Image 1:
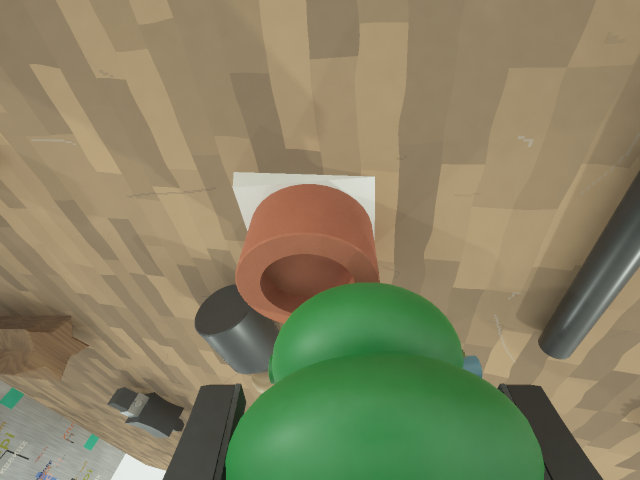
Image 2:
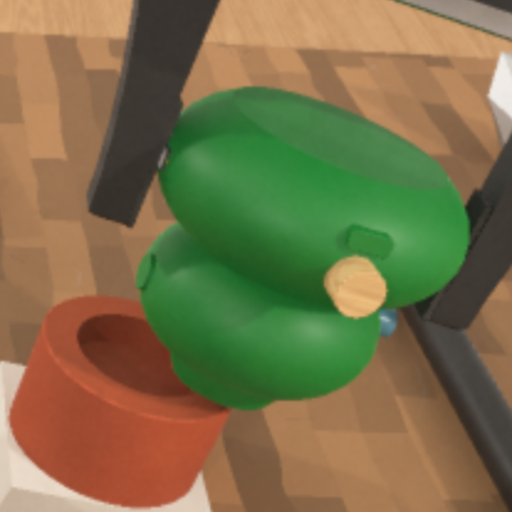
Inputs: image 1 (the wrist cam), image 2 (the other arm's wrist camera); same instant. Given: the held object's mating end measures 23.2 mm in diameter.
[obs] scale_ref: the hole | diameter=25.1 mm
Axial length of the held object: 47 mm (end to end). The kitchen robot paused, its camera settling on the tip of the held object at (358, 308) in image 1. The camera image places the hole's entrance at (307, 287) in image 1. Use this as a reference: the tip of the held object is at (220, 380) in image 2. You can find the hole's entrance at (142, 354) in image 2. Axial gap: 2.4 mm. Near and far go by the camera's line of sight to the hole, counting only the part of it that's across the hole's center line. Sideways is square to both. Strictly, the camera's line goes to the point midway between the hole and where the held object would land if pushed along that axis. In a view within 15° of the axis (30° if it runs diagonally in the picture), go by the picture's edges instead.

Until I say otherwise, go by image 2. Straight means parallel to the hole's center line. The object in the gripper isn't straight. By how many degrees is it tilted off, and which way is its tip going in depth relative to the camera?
5°, tip toward the camera

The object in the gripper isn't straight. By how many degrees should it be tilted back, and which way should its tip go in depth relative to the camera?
5°, tip away from the camera

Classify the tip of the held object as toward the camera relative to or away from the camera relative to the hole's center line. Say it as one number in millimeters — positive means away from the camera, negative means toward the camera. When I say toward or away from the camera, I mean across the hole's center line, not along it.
-1.3
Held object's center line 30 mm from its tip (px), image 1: (372, 427)
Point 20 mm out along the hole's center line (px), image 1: (302, 359)
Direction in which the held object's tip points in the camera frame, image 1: [0.00, -0.60, 0.80]
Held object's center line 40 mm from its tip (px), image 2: (320, 177)
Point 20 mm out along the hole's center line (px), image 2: (183, 262)
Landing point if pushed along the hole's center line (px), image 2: (215, 391)
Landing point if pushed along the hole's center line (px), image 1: (358, 301)

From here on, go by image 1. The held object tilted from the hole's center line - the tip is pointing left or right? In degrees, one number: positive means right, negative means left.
-1

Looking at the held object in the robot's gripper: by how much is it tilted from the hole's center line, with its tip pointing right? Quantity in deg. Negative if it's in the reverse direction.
-1
